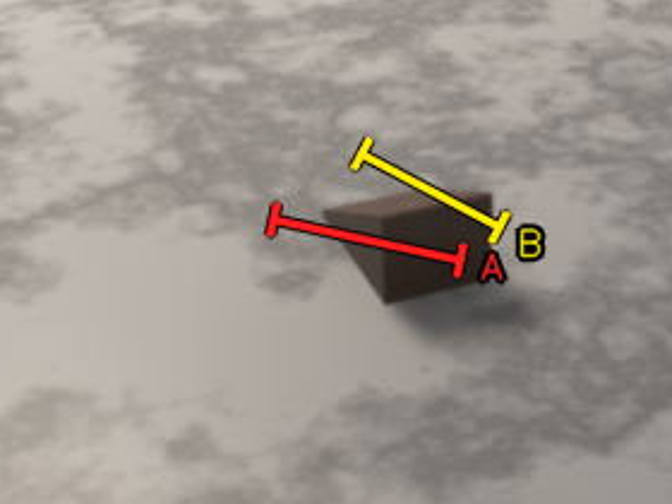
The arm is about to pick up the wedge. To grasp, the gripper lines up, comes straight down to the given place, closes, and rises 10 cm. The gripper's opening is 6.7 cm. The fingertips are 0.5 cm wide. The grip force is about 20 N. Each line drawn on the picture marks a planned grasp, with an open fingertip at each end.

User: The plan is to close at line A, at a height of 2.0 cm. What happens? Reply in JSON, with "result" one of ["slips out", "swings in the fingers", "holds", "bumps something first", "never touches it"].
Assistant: {"result": "slips out"}
